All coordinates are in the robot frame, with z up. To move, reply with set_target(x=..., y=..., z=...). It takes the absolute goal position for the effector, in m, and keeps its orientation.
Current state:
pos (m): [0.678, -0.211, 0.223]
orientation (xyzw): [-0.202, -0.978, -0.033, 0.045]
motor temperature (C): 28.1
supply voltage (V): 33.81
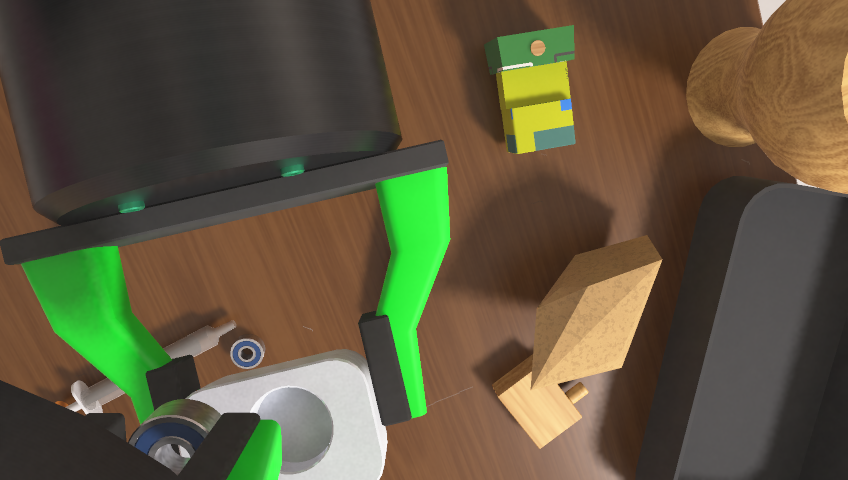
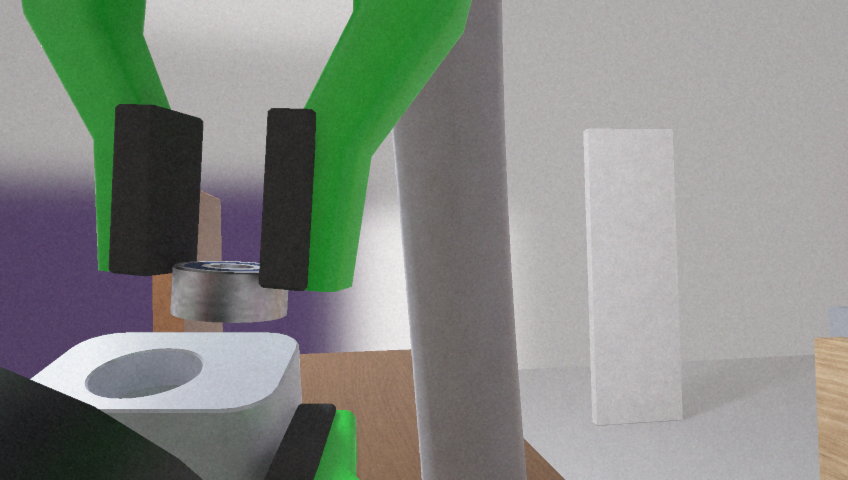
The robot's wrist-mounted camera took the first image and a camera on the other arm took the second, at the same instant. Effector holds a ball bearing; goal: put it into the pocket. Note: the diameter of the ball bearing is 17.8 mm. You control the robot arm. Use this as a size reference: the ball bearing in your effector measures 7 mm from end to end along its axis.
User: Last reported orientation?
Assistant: [-0.202, -0.978, -0.033, 0.045]
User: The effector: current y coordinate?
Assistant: -0.211
